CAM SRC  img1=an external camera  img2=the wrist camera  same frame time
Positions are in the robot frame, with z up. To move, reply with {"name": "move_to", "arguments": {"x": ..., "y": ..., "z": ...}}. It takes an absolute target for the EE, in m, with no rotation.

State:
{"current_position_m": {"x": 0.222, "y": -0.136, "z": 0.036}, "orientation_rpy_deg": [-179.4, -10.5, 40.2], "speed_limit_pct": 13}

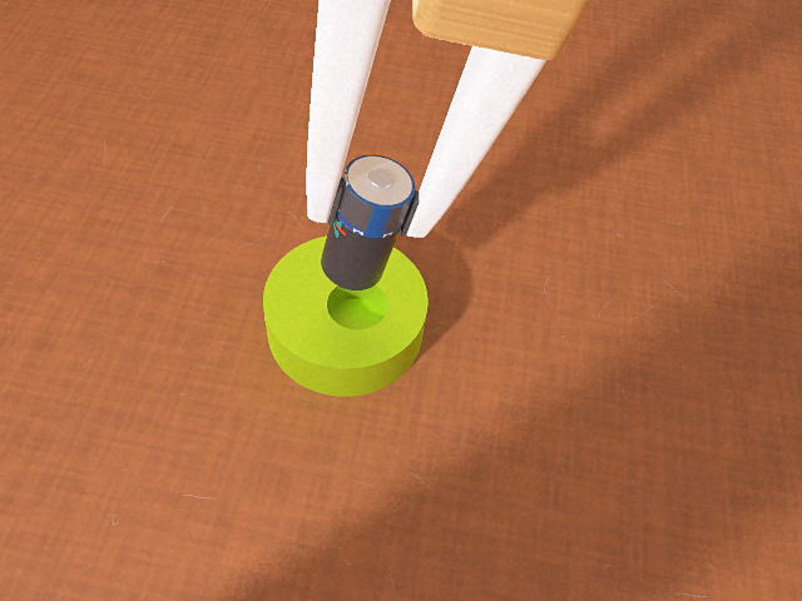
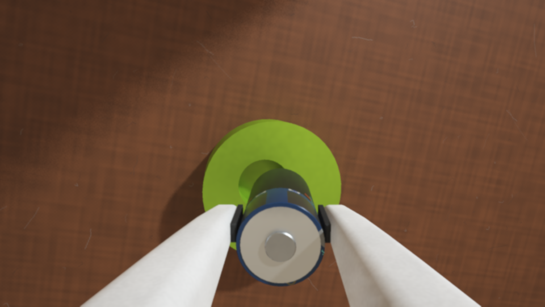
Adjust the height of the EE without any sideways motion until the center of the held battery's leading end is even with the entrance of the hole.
{"name": "move_to", "arguments": {"x": 0.222, "y": -0.136, "z": 0.006}}
